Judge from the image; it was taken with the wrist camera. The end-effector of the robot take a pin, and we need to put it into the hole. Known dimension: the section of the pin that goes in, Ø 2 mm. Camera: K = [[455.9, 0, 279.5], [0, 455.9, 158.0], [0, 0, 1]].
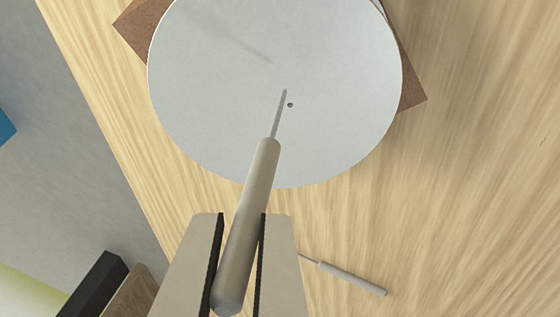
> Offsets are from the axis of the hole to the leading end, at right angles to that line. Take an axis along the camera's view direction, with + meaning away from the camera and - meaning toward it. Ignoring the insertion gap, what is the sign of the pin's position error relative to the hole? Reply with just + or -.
-
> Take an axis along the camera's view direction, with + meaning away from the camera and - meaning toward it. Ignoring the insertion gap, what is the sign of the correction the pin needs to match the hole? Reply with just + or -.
+
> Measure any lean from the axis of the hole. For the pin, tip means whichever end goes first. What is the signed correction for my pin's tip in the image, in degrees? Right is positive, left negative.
-6°
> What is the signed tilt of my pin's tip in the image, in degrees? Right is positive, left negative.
6°
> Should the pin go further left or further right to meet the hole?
right
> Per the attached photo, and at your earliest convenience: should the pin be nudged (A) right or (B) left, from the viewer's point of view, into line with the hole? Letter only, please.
A
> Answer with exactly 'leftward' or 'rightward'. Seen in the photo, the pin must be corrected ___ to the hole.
rightward
